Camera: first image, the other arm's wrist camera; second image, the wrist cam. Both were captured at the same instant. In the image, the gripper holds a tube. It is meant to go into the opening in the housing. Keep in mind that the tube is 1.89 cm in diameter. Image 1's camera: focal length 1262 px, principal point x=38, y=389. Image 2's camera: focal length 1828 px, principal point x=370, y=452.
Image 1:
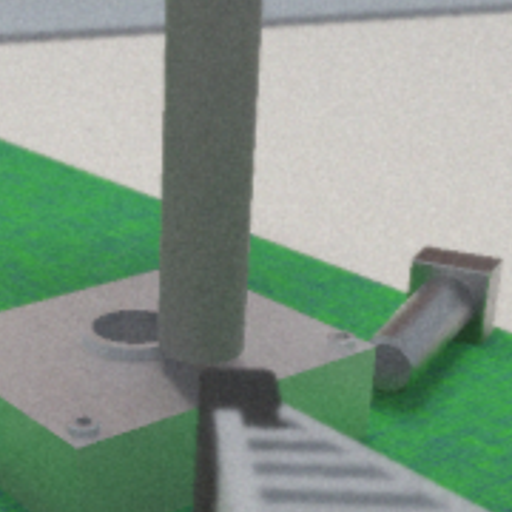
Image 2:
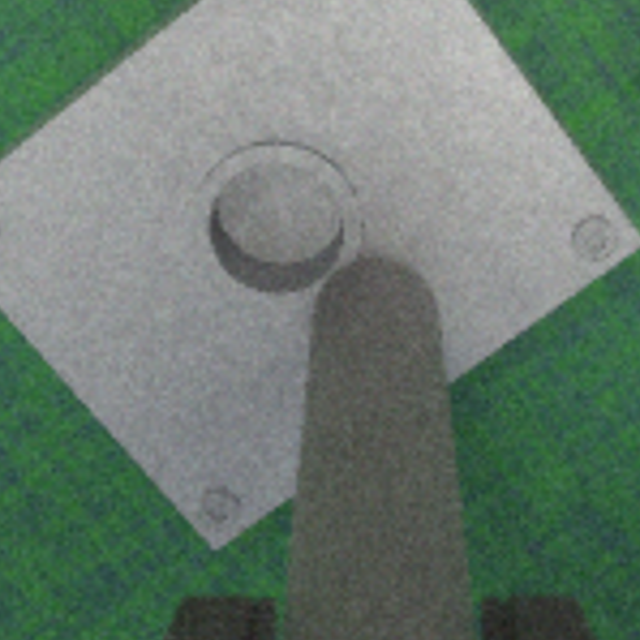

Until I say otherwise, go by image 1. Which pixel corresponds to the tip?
x=200, y=346
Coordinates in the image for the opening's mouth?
x=134, y=326
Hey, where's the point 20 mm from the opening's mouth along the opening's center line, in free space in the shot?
x=135, y=243
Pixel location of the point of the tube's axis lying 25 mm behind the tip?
x=204, y=238
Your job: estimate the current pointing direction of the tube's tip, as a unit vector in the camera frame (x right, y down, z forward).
[0.02, 0.90, 0.44]
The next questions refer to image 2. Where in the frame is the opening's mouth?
x=276, y=228
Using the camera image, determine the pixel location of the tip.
x=375, y=319
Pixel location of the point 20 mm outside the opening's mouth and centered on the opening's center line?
x=269, y=267
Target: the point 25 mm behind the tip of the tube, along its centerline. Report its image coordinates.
x=376, y=376
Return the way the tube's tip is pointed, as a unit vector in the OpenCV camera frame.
[0.00, -0.38, 0.93]
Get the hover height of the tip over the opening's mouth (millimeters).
1.1
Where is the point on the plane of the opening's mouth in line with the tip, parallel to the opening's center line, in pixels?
x=375, y=316
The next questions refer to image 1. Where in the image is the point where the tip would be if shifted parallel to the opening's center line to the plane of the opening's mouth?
x=200, y=351
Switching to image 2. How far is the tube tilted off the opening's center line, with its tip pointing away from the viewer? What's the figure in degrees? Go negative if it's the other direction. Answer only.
0
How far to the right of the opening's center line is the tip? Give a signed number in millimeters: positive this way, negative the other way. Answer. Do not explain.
15.5
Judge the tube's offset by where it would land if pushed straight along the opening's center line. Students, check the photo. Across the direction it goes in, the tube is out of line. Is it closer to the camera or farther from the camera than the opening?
Farther
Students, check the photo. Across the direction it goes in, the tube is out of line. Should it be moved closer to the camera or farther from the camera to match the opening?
Closer
